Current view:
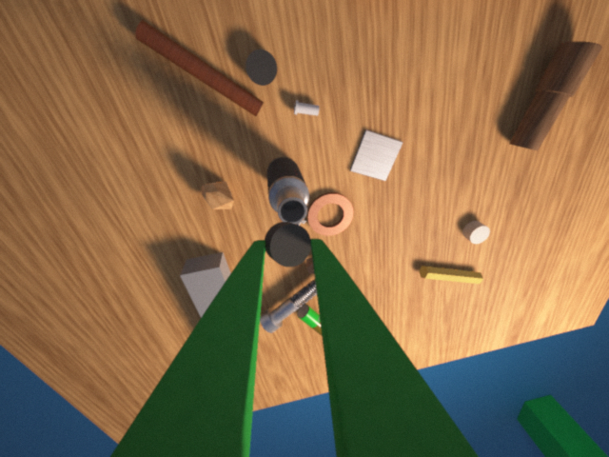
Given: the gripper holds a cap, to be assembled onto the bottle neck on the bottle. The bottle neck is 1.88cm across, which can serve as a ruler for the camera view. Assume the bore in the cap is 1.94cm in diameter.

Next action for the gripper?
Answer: Tilt the cap's back end 19 deg left and 18 deg to the far side, pivoting on its leading end. Shift the cap 8.3 mm right and 3.4 mm to the near side. Then push it straight on.
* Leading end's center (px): (283, 241)
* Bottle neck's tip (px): (292, 211)
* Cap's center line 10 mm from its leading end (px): (290, 245)
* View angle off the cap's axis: 22 deg
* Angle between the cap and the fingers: 33 deg
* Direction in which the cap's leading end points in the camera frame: [-0.40, -0.12, 0.91]
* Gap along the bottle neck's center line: 28.0 mm
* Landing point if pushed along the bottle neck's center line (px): (280, 218)
